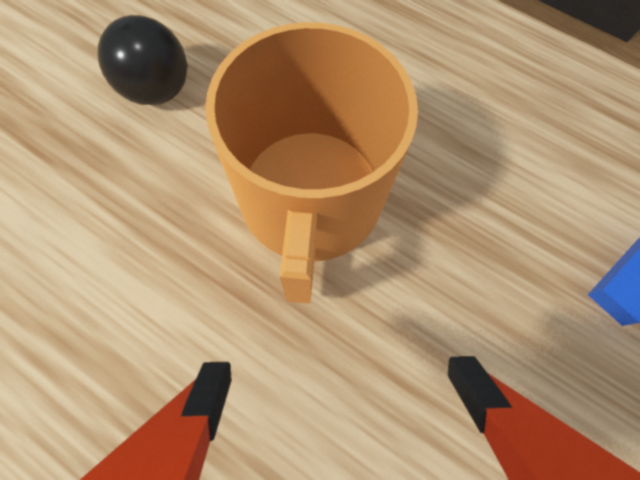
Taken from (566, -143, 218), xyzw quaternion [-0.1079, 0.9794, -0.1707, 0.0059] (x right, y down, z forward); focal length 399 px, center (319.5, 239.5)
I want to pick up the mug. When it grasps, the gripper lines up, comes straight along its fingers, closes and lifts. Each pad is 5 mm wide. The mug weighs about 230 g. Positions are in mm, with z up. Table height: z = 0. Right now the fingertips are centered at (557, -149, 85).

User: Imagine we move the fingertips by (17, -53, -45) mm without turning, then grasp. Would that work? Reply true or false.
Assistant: true

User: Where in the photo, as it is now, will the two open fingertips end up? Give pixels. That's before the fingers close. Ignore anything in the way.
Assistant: (247, 250) and (393, 248)

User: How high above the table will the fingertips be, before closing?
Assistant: 40 mm
